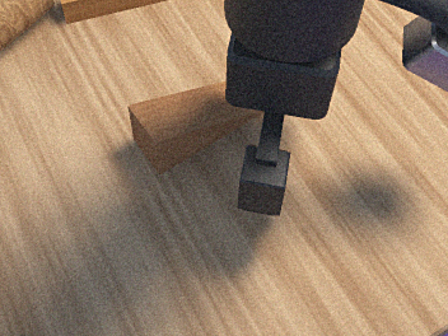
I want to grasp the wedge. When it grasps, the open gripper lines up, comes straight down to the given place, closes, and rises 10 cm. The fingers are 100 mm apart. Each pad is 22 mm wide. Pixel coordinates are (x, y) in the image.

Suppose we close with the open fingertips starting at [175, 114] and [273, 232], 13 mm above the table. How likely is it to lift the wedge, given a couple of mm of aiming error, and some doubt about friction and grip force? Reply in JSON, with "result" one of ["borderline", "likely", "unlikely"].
{"result": "unlikely"}
